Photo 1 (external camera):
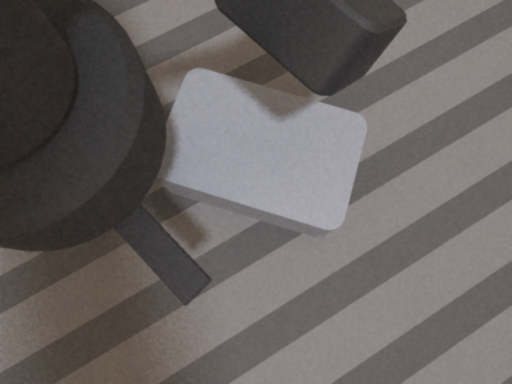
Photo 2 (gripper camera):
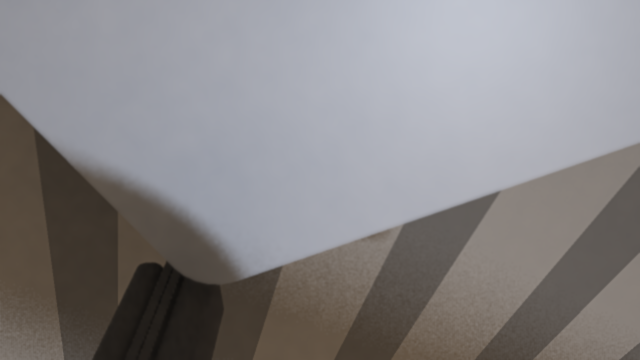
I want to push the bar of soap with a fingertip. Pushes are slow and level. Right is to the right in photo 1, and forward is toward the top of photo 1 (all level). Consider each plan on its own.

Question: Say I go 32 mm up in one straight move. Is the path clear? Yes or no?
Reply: Yes

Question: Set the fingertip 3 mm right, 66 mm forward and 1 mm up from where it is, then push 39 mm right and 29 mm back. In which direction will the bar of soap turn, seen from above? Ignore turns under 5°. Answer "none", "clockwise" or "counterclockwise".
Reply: none

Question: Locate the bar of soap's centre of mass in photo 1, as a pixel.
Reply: (260, 154)
